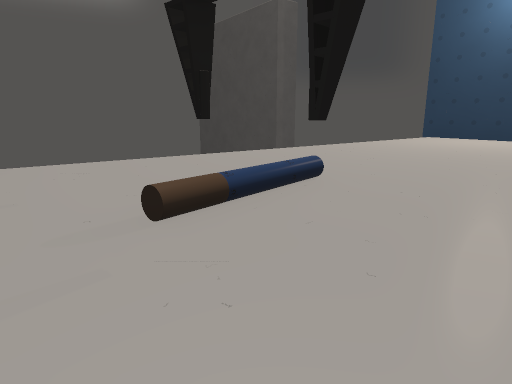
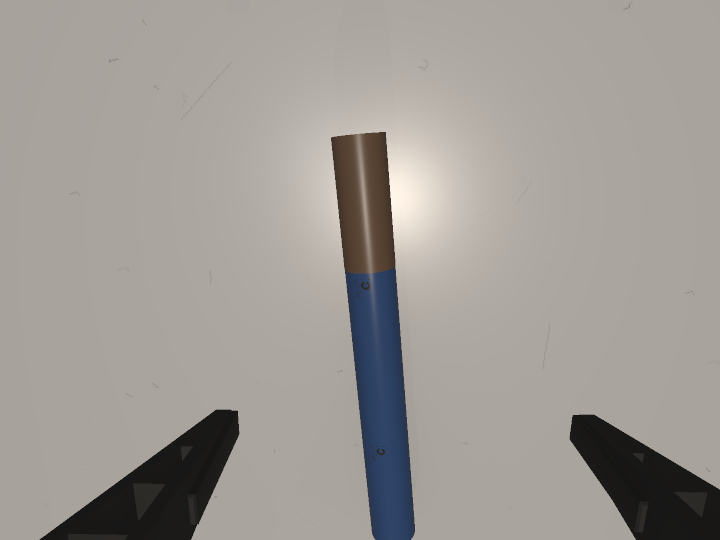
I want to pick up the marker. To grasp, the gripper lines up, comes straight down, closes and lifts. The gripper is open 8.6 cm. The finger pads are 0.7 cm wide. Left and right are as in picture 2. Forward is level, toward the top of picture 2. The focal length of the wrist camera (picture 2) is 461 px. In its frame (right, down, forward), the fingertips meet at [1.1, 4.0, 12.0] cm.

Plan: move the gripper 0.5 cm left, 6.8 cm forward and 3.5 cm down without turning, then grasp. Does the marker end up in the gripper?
Yes
